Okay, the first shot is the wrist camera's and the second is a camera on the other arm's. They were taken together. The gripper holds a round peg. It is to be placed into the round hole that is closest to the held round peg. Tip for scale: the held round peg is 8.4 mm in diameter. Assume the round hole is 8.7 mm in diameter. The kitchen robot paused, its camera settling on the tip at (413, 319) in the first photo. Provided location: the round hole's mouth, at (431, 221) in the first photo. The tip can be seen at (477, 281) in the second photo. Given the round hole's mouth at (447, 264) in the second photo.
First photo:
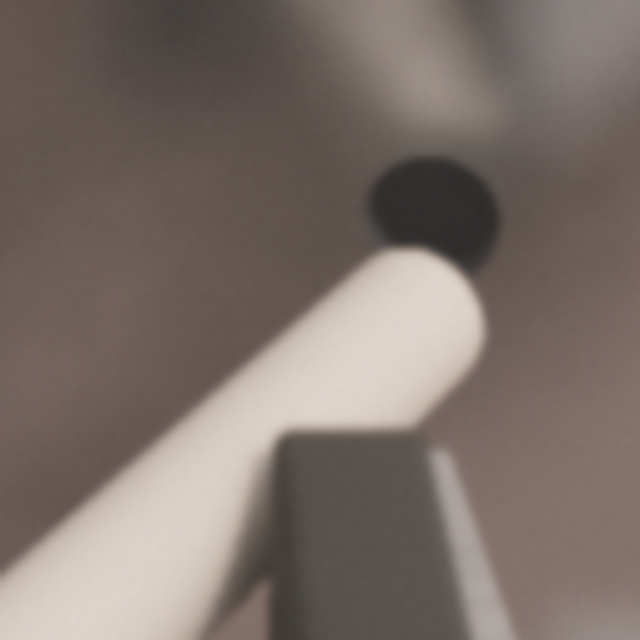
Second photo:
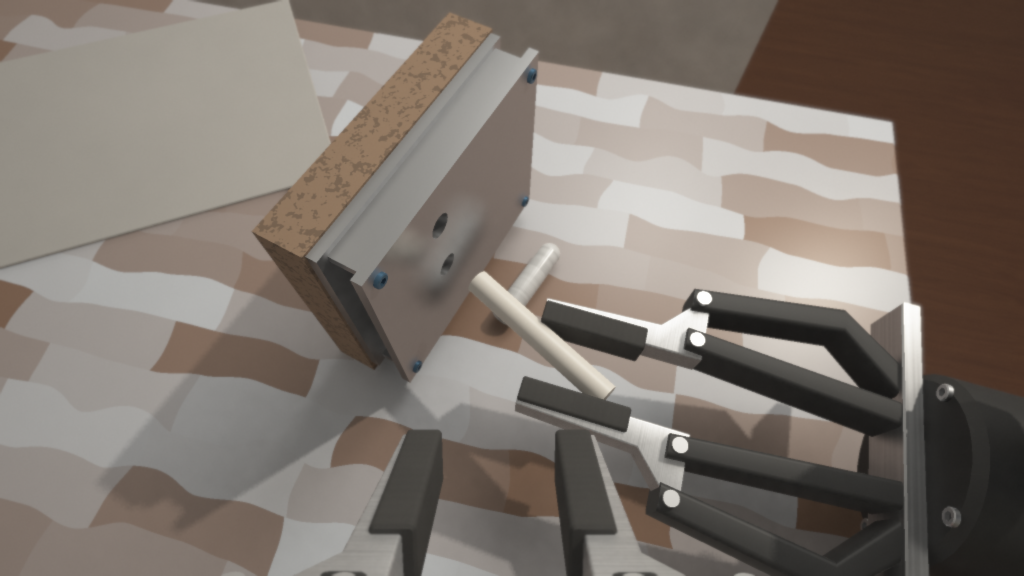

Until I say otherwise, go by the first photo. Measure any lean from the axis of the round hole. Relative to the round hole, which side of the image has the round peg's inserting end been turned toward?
Right
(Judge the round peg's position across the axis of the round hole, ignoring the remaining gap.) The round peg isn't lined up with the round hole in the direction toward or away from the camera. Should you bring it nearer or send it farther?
Nearer
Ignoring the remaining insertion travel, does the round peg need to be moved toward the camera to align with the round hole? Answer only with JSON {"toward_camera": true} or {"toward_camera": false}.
{"toward_camera": true}
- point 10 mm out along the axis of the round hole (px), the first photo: (416, 283)
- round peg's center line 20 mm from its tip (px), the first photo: (270, 455)
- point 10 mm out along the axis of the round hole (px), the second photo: (472, 277)
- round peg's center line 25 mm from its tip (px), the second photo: (530, 328)
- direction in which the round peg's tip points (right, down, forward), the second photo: [-0.71, -0.62, 0.33]
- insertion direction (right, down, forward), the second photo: [-0.88, -0.43, 0.21]
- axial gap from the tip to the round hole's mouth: 11.8 mm
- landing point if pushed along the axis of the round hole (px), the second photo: (447, 266)
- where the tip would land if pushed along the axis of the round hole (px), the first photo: (431, 243)
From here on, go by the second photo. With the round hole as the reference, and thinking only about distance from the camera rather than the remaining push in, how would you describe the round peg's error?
Further from the camera than the target
